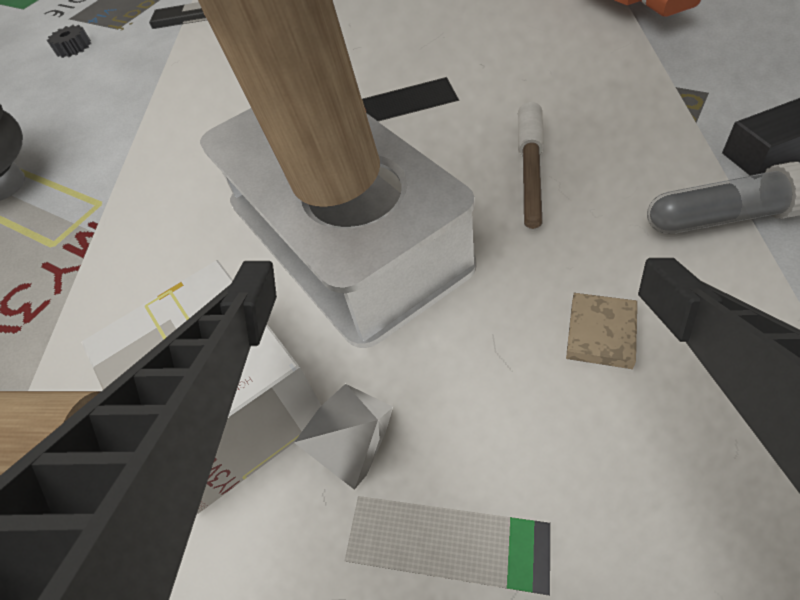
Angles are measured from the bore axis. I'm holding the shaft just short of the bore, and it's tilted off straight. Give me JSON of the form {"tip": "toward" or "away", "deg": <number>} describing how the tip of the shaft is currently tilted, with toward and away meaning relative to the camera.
{"tip": "away", "deg": 2}
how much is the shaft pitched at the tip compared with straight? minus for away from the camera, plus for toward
-2°
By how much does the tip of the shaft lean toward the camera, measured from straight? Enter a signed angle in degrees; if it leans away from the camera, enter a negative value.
-2°
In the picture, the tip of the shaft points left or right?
right
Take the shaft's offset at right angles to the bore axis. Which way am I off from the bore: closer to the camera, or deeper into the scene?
Deeper into the scene.
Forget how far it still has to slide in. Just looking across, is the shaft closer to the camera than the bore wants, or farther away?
farther away
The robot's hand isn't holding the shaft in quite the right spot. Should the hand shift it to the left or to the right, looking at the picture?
It should shift it to the right.
